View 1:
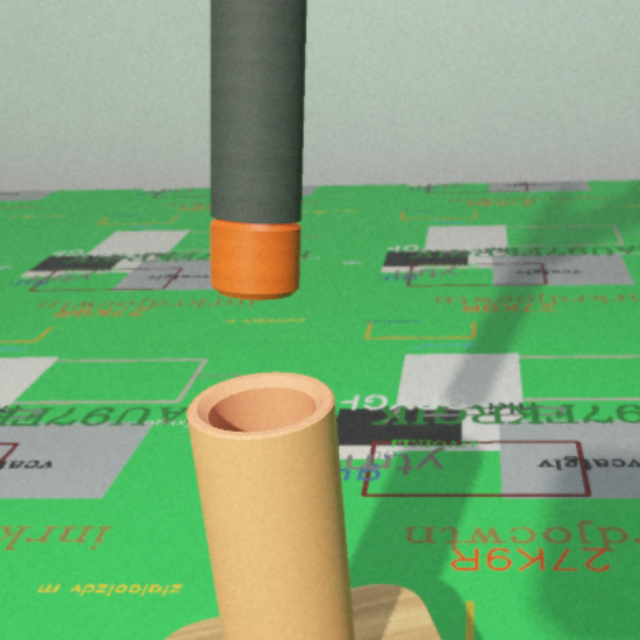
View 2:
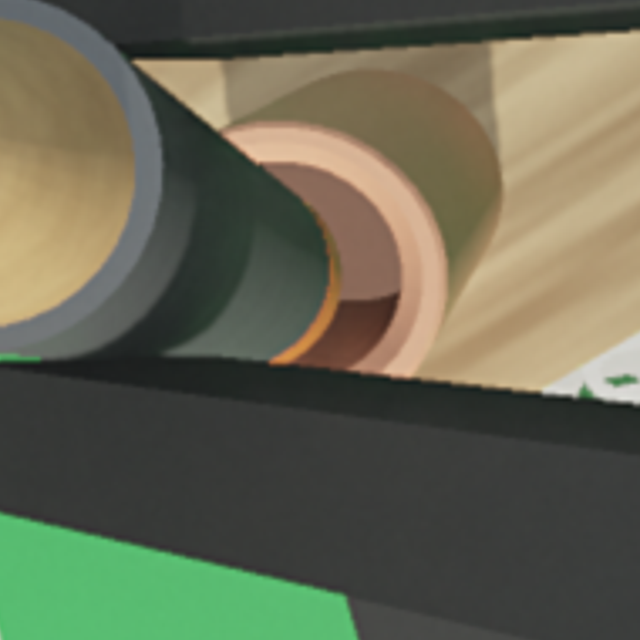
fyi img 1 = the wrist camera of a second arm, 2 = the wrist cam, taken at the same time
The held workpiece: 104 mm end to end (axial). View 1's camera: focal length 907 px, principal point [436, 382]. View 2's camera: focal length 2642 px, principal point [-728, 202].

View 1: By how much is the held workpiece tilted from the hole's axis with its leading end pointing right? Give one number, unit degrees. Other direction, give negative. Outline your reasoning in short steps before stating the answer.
Leading end at [255, 292]
30 mm back along its center line: [258, 68]
If it were straight, that would be at [228, 68]
The difference has a component of 29.9 px right
At about 7.86 px/mm, that's 29.9 / 7.86 = 3.8 mm
Its rear end leans asin(3.8 / 30) = 7° that way, so its leading end points left
Answer: -7
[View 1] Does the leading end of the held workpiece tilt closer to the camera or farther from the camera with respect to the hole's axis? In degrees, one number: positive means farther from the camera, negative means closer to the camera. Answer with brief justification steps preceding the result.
If it were straight, the held workpiece would be seen about 71° from end-on
It's seen about 78° from end-on
Its rear end leans 78 - 71 = 7° farther from the camera, so its leading end points closer to the camera
Answer: -7
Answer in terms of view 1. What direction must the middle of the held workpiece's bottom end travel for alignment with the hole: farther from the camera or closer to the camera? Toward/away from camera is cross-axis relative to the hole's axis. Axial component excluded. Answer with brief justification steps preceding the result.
Leading end at [255, 292], hole at [261, 402]
Gap along the axis ≈ 16.2 mm
Pushed straight in, it lands at [267, 395]
Its miss has a component of 5.7 px farther from the camera
Scale that way ≈ 2.92 px/mm
Offset = 5.7 / 2.92 = 2.0 mm
Answer: closer
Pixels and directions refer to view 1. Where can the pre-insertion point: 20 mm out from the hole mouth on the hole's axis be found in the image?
[245, 271]
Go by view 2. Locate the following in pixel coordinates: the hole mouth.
[276, 276]
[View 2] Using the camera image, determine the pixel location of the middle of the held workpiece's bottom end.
[238, 275]
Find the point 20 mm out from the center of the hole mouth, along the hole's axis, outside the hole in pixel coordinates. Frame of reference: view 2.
[230, 319]
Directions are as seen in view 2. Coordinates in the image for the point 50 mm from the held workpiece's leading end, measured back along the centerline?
[123, 230]
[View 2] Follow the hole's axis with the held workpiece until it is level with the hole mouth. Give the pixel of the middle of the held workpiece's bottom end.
[274, 244]
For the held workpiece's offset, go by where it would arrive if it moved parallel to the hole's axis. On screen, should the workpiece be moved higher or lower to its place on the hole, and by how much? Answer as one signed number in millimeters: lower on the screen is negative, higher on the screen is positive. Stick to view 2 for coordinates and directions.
-2.2 mm
